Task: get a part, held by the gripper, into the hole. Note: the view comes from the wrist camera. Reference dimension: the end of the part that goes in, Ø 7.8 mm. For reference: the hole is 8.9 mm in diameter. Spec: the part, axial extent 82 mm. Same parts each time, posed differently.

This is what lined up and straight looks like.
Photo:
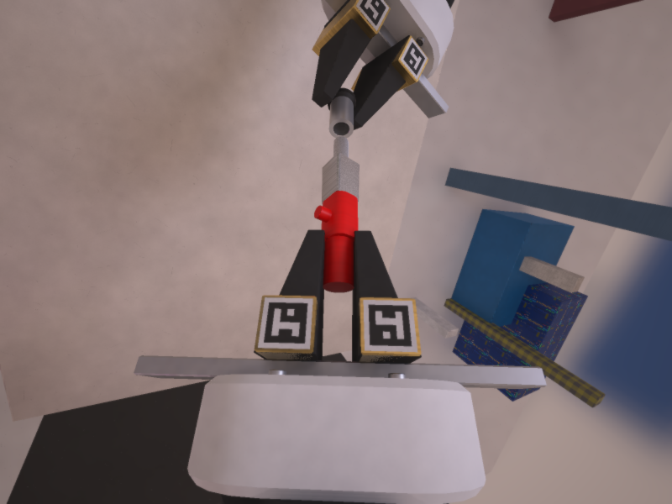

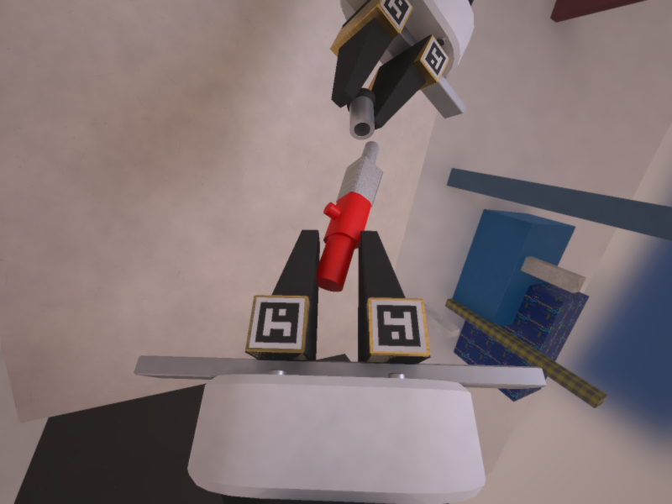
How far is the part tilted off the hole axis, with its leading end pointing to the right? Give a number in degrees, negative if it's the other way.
14
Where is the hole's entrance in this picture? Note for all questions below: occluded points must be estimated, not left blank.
(362, 129)
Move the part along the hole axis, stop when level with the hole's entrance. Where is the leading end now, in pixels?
(371, 133)
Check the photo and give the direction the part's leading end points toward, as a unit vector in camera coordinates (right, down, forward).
[0.28, -0.84, 0.47]

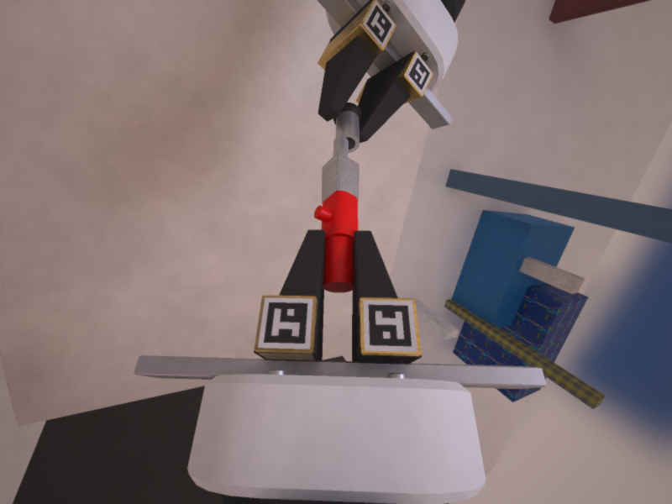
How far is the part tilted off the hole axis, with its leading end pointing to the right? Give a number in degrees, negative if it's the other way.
0
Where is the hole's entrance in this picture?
(347, 143)
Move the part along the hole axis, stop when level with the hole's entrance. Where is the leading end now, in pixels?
(341, 136)
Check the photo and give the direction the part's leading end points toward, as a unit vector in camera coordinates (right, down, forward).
[0.03, -0.88, 0.47]

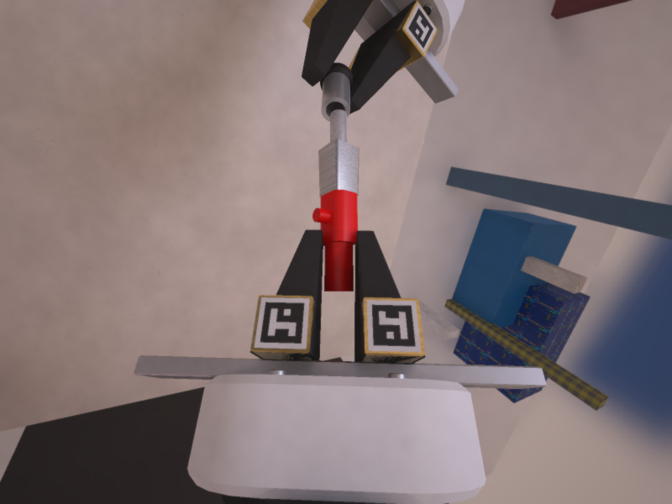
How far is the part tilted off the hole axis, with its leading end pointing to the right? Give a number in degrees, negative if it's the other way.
-2
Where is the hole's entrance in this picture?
(335, 110)
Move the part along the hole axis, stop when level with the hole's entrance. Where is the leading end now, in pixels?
(338, 112)
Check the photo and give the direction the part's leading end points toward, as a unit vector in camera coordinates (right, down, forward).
[0.00, -0.99, 0.15]

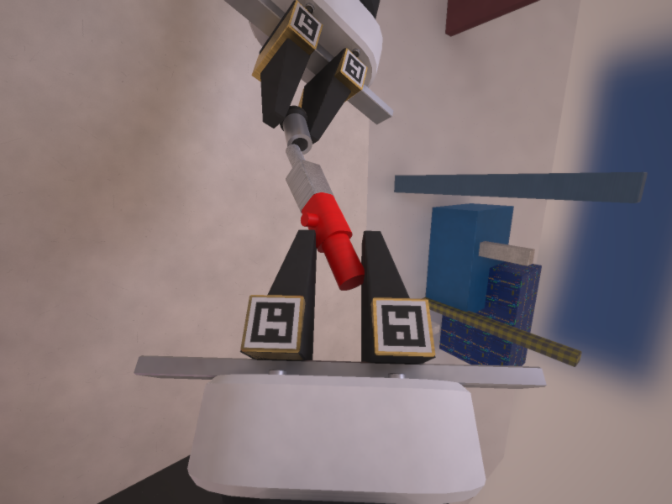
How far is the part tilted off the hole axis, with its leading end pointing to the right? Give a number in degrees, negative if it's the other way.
-8
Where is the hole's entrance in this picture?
(299, 145)
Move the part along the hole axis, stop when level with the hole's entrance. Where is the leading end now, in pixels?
(291, 146)
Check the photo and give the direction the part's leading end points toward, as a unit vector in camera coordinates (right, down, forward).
[-0.36, -0.81, 0.47]

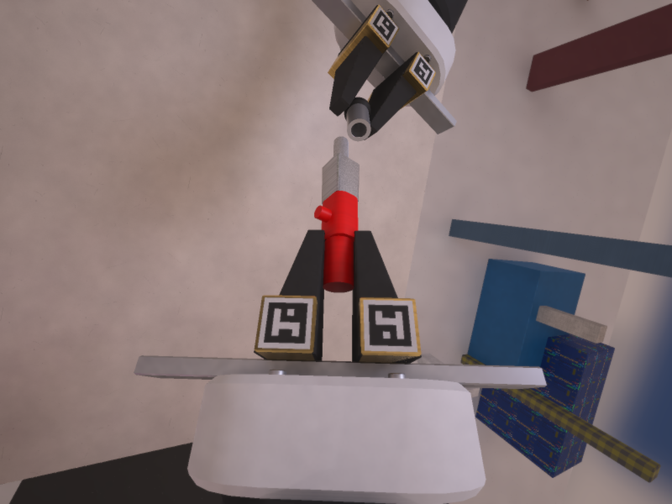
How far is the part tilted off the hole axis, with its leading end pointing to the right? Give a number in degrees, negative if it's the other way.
2
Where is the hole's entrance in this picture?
(358, 130)
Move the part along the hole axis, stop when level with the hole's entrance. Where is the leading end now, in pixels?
(341, 127)
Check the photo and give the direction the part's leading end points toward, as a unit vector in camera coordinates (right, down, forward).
[0.03, -0.88, 0.47]
